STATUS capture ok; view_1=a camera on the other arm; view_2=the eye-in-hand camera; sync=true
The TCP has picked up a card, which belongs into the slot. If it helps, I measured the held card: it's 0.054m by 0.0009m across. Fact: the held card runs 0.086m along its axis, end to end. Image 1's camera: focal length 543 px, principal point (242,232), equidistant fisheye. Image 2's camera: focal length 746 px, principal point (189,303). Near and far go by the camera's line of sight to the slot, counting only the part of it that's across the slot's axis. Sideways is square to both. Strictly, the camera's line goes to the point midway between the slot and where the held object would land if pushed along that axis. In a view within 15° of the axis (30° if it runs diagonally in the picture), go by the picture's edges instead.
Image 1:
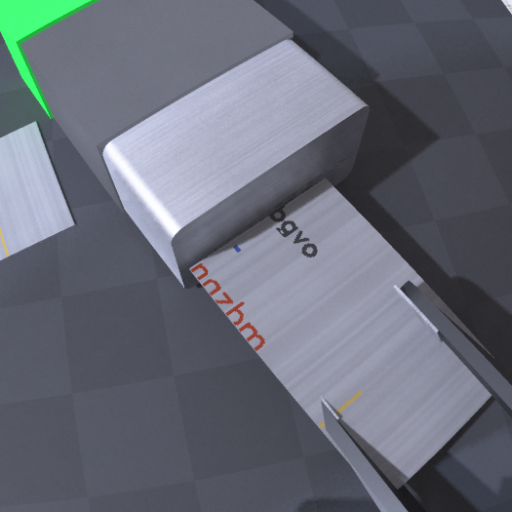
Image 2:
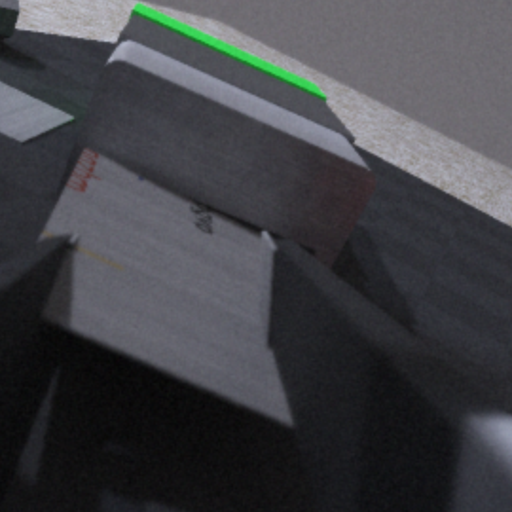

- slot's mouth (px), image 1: (284,201)
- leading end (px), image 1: (261,221)
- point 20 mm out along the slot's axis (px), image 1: (325,246)
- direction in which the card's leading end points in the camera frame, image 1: [-0.61, -0.70, 0.35]
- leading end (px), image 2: (183,197)
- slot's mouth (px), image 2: (219,214)
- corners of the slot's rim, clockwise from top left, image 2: (123,170), (314,250), (311,255), (120,176)
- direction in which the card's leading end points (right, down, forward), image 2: [0.00, -0.44, 0.90]
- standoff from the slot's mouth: 1.3 mm
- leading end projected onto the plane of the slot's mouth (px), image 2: (183,195)
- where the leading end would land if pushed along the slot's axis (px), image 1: (258,218)

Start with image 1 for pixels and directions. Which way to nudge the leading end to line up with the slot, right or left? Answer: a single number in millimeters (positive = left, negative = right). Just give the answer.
-9.5

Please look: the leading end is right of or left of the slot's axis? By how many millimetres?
left, 9.5 mm

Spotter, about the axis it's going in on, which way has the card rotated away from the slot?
Clockwise

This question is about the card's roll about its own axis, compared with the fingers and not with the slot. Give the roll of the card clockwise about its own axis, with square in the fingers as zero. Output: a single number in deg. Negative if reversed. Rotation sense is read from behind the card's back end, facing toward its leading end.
25

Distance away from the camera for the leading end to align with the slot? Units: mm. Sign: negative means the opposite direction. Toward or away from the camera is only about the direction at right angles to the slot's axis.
4.4

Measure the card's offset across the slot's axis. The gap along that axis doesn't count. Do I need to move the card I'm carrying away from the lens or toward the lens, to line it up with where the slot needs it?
I need to move it away from the lens.

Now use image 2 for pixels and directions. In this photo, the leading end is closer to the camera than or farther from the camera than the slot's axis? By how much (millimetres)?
closer, 5.3 mm

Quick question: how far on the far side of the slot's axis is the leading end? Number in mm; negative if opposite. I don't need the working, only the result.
-5.3
